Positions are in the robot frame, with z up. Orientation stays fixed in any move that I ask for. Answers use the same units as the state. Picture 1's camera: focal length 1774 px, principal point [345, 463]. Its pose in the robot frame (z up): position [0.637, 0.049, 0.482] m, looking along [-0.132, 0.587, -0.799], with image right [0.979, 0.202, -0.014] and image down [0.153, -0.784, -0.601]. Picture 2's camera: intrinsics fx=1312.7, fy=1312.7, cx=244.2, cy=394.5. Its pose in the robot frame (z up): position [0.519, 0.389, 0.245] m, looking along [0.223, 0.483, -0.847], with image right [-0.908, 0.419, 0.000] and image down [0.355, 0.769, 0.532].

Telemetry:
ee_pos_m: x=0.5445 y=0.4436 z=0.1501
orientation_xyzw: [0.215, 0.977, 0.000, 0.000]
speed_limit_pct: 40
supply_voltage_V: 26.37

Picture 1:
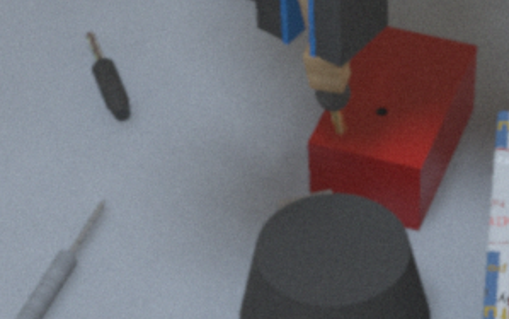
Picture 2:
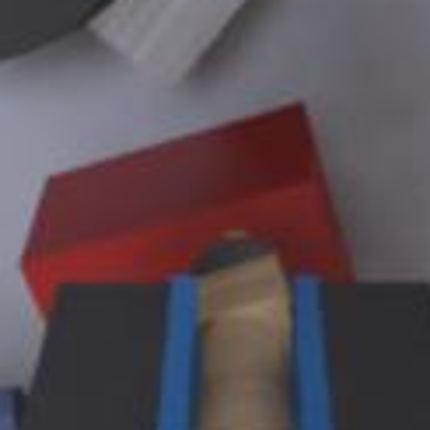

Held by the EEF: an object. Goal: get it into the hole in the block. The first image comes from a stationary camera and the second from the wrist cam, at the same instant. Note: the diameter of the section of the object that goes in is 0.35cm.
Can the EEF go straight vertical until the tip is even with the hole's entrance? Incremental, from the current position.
x=0.0000 y=0.0000 z=-0.0058
